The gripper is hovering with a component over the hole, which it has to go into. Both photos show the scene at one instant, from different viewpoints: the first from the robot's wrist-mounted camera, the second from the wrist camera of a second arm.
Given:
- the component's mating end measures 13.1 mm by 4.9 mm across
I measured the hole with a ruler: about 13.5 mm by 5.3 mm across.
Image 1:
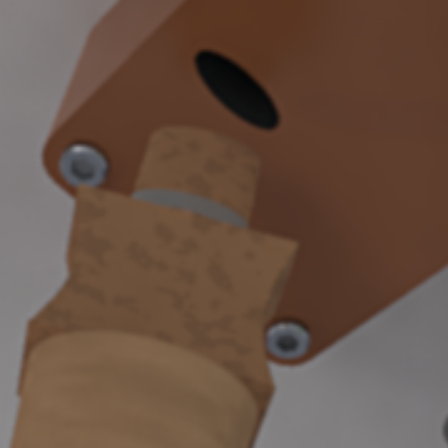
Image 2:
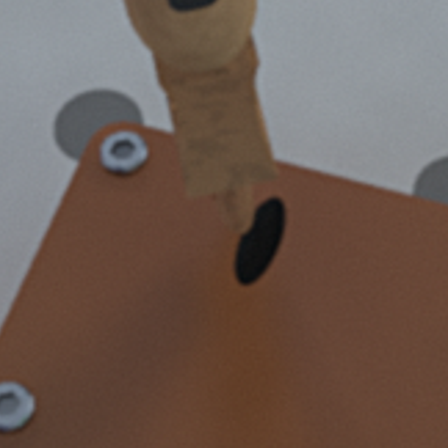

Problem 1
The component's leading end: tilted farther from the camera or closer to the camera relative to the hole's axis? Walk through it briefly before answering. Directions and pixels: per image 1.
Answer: If it were straight, the component would be seen about 31° from end-on
It's seen about 34° from end-on
Its rear end leans 34 - 31 = 3° farther from the camera, so its leading end points closer to the camera
Final answer: Closer
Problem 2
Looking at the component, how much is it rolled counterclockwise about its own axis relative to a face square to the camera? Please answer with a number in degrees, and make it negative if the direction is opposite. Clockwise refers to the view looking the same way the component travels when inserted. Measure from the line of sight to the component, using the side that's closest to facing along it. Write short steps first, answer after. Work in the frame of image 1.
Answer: Across its leading end, its midline runs from (156, 134) to (256, 162)
Square to the camera, that would run from (156, 134) to (256, 162)
So it's rolled about 0°
Final answer: 0
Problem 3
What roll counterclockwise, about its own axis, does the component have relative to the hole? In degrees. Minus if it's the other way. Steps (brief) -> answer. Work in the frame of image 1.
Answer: Across its leading end, its midline runs from (156, 134) to (256, 162)
Matched to the hole, that would run from (168, 114) to (243, 181)
So it's rolled about 30° counterclockwise
Final answer: 30
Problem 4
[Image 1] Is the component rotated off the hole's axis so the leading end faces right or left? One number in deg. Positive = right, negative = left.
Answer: 1
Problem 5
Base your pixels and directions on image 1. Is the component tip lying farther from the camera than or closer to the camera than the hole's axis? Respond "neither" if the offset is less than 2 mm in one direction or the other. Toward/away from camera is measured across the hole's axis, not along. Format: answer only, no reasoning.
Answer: Farther
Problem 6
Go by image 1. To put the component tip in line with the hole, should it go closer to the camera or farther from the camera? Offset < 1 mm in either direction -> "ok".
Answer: Closer
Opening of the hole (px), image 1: (237, 90)
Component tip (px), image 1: (206, 148)
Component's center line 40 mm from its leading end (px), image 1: (144, 382)
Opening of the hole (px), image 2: (260, 240)
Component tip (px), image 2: (232, 191)
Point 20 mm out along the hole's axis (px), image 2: (252, 157)
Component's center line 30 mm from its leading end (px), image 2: (202, 48)
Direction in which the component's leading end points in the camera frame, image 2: [0.08, 0.57, 0.82]
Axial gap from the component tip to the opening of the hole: 9.9 mm
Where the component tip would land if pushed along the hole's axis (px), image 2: (237, 231)
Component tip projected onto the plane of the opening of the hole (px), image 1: (216, 105)
